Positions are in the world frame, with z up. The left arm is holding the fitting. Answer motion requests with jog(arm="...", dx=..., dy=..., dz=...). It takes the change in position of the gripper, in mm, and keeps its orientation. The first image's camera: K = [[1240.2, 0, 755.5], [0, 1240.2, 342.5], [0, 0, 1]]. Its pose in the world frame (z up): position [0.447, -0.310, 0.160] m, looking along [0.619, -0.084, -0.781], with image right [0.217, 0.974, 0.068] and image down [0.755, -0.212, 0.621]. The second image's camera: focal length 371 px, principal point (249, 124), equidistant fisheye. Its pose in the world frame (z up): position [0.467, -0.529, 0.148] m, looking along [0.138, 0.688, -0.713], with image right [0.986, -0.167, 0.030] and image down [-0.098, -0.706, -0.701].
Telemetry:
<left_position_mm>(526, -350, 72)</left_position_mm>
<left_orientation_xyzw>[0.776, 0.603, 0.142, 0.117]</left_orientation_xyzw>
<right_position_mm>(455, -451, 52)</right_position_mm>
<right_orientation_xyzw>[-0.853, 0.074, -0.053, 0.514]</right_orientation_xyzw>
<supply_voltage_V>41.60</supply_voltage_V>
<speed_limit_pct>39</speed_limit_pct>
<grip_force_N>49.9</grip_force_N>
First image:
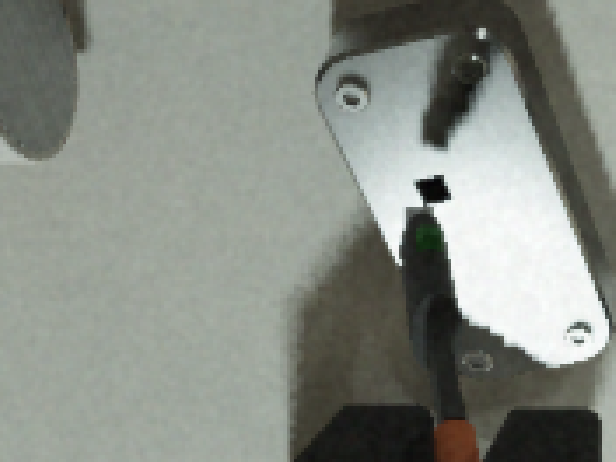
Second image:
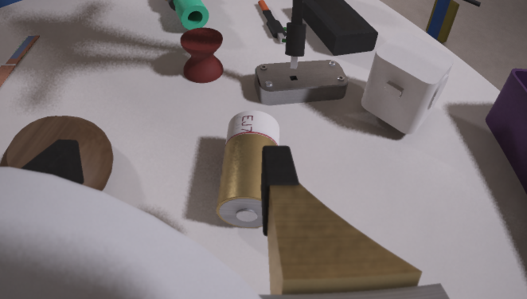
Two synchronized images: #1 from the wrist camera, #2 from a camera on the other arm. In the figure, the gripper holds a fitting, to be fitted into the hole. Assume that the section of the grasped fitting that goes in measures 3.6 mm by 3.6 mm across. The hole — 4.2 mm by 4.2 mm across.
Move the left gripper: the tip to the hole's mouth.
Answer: jog(arm="left", dx=1, dy=1, dz=-8)
